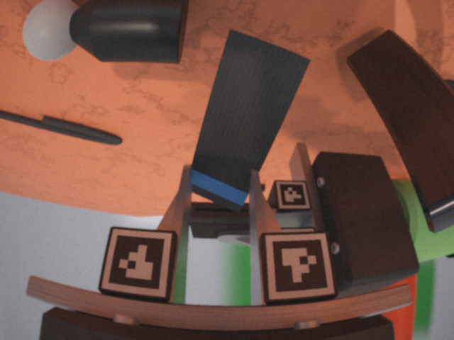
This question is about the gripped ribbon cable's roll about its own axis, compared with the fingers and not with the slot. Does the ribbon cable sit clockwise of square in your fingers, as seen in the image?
Yes
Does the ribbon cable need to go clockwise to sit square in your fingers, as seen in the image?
No
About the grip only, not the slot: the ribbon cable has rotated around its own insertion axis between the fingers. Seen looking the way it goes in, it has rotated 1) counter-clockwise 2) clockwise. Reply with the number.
2
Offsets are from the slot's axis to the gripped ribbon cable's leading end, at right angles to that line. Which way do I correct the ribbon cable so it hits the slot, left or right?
right
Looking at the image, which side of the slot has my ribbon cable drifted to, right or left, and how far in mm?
Left, 3.8 mm
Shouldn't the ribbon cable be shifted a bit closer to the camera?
No
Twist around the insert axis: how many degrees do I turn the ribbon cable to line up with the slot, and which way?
19°, counterclockwise
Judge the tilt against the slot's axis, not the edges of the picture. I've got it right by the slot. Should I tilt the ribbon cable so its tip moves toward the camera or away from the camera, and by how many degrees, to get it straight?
Tip away from the camera, 13°
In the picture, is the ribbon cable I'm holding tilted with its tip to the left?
Yes
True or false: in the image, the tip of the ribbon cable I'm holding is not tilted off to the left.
False
